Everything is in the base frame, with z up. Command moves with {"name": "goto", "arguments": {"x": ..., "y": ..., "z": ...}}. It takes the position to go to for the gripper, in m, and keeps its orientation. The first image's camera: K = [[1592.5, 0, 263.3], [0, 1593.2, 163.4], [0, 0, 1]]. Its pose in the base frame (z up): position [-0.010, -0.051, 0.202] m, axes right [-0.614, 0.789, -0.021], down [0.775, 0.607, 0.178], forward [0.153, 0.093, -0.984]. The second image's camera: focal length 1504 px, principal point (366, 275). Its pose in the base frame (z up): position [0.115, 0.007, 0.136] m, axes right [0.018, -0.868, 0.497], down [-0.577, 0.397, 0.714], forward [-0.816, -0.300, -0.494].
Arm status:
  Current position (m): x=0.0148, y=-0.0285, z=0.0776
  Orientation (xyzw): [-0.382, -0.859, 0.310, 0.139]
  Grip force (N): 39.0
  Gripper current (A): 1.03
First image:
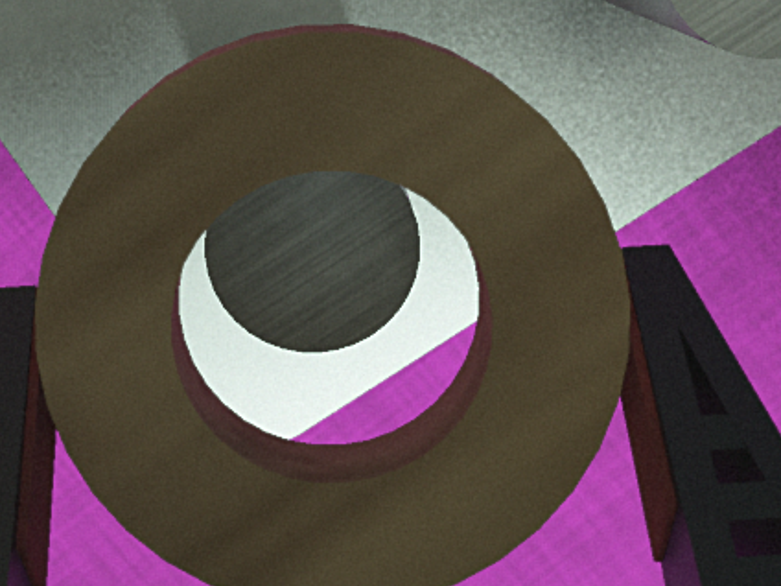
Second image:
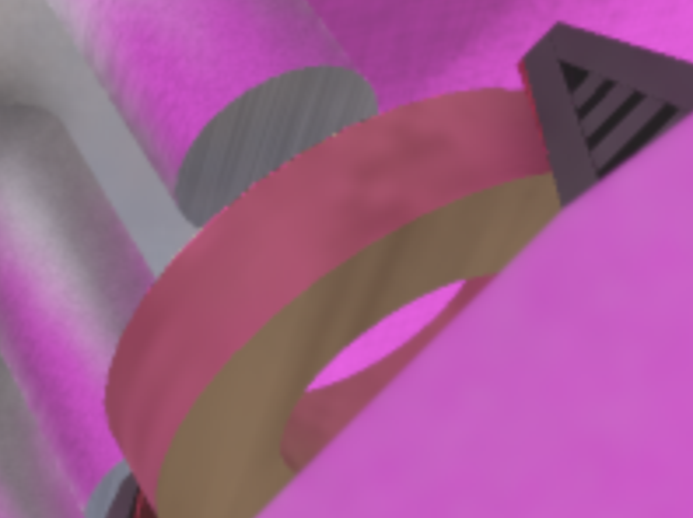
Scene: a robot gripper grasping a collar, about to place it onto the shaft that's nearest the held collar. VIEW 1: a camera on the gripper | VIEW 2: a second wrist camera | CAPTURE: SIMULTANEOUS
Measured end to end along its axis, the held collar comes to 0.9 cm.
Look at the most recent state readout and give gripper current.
1.03 A

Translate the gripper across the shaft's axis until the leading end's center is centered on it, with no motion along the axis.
{"name": "goto", "arguments": {"x": 0.0151, "y": -0.0298, "z": 0.0776}}
